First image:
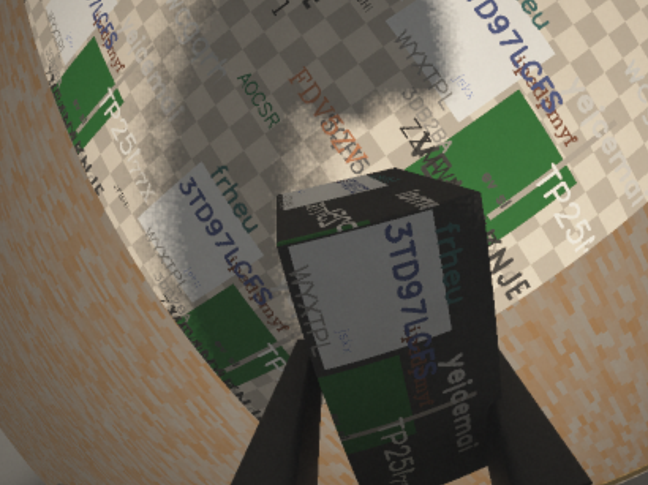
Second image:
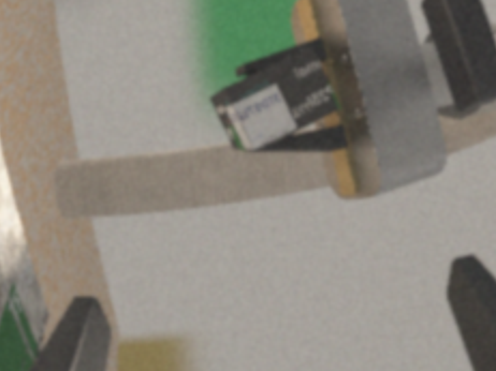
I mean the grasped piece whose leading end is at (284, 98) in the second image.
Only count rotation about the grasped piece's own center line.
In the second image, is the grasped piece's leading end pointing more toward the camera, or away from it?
toward
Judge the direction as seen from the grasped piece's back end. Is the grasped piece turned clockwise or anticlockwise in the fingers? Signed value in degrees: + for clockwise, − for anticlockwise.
14
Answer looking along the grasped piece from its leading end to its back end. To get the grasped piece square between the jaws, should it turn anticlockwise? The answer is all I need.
no
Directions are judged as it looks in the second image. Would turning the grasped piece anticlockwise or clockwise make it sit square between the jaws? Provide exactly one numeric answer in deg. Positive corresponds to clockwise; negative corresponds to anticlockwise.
14
